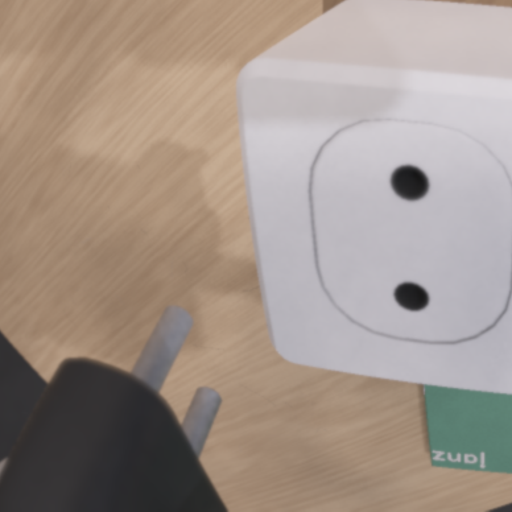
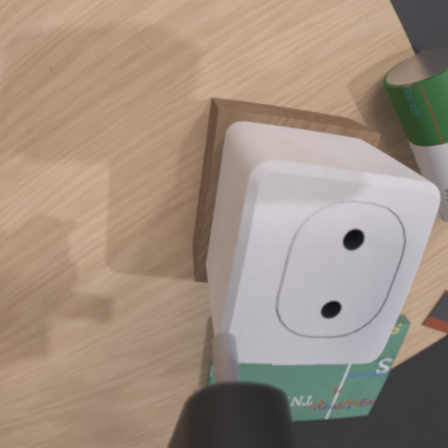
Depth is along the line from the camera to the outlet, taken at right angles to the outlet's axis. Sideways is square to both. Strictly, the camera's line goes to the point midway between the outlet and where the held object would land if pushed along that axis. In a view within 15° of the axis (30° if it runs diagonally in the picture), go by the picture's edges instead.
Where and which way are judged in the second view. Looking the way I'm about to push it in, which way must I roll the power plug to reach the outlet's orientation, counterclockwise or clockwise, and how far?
Counterclockwise, 3.8°.
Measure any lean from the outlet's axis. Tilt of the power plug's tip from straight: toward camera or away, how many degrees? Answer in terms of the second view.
Toward, 9.5°
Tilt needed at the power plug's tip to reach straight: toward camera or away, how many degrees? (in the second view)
Away, 9.5°
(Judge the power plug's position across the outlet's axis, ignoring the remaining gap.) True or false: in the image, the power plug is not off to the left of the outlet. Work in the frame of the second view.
False
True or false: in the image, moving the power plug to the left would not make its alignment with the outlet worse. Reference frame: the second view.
False
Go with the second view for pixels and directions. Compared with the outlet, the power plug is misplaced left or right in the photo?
Left
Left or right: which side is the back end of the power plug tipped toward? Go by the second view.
Left
